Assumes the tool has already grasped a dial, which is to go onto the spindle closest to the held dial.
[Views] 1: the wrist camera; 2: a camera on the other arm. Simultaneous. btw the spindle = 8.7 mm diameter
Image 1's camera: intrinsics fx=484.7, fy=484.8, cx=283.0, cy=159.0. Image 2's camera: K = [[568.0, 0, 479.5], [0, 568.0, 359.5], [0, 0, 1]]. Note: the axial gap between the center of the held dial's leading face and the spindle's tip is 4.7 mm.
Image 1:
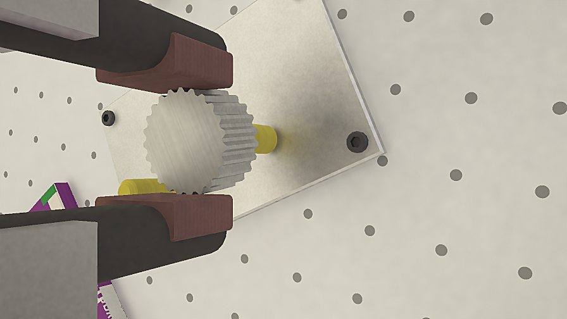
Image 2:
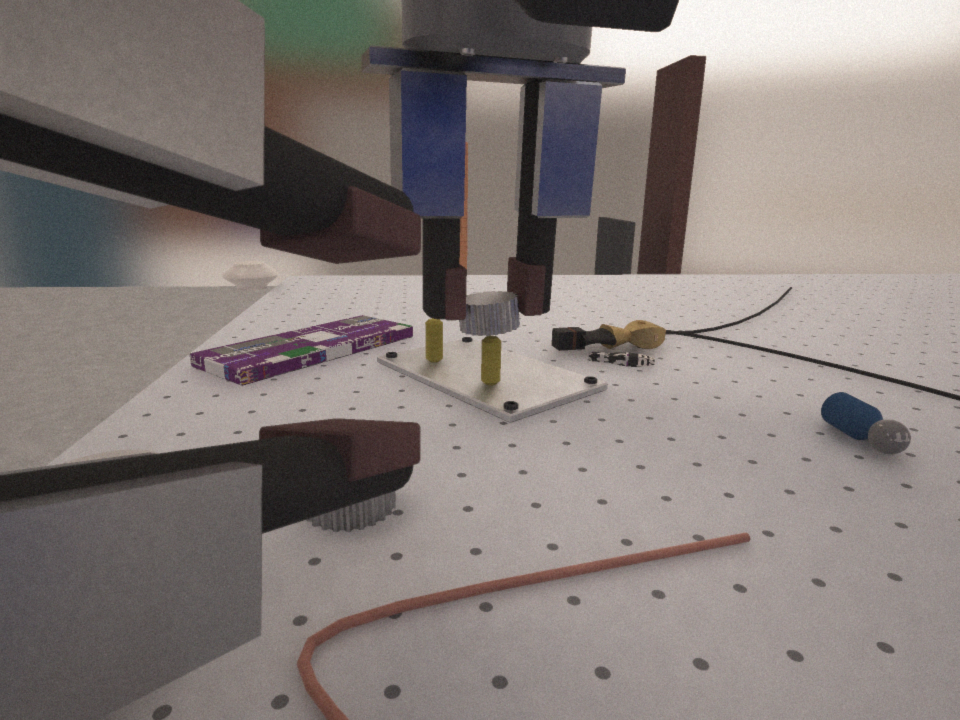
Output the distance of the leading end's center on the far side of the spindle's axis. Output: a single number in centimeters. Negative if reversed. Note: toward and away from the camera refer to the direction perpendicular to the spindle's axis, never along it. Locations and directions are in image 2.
-0.12
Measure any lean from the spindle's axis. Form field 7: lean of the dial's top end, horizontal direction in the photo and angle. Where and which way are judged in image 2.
Left, 6°
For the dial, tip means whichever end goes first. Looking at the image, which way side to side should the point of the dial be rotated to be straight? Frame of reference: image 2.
Left
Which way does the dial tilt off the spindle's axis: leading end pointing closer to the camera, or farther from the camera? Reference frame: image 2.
Farther
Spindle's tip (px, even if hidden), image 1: (225, 136)
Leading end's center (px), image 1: (216, 139)
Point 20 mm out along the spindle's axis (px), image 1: (173, 131)
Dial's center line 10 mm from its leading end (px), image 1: (191, 141)
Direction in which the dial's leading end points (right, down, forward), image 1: [0.51, -0.09, 0.86]
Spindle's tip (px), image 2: (491, 337)
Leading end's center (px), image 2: (489, 327)
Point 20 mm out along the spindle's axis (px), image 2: (492, 292)
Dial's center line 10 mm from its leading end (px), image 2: (488, 304)
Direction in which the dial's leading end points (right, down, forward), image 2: [0.08, 0.94, 0.32]
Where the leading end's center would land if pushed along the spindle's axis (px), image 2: (489, 337)
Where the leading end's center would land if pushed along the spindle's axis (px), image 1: (227, 140)
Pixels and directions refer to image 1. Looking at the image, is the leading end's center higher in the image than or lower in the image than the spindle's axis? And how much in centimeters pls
Lower, 0.11 cm
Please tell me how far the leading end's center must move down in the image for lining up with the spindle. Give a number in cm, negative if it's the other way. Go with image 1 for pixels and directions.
-0.11
